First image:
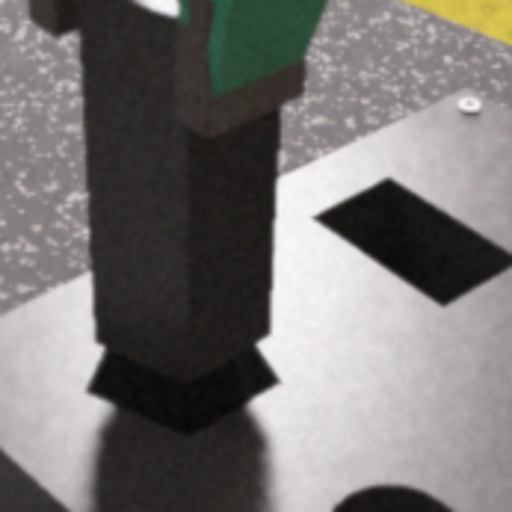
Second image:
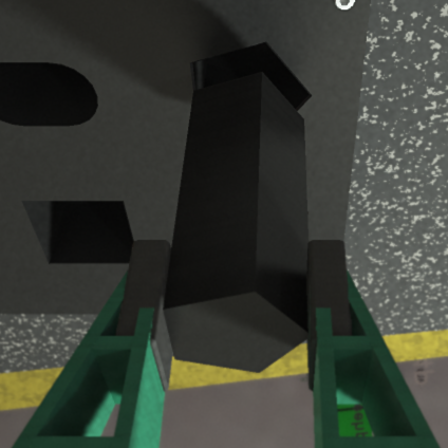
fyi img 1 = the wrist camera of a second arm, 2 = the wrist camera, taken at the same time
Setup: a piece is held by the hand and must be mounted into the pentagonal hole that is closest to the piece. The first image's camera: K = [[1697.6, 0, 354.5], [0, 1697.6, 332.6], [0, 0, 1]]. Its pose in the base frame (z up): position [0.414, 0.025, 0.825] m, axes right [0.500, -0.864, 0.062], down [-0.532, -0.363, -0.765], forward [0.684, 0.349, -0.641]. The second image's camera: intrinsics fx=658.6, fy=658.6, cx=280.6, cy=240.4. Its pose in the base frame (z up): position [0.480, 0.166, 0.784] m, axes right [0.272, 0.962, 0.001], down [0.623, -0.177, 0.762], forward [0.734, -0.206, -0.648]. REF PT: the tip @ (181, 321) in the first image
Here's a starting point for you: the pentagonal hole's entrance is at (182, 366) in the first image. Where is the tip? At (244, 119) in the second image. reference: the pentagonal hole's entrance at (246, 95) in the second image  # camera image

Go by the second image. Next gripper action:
It's lined up and straight, so slide it straight in.
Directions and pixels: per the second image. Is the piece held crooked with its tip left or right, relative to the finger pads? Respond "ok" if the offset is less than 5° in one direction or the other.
ok
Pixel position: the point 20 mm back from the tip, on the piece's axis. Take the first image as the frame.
(181, 208)
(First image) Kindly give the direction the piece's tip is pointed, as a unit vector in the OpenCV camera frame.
[-0.06, 0.76, 0.64]
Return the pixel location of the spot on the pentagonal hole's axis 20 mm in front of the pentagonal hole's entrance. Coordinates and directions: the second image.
(243, 153)
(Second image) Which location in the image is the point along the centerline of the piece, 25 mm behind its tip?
(240, 199)
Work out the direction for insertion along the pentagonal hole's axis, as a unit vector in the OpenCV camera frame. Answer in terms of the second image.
[0.00, -0.76, 0.65]
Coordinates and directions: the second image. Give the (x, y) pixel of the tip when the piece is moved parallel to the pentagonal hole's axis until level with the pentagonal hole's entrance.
(246, 95)
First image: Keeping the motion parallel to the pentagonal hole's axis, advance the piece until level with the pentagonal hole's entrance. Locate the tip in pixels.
(182, 367)
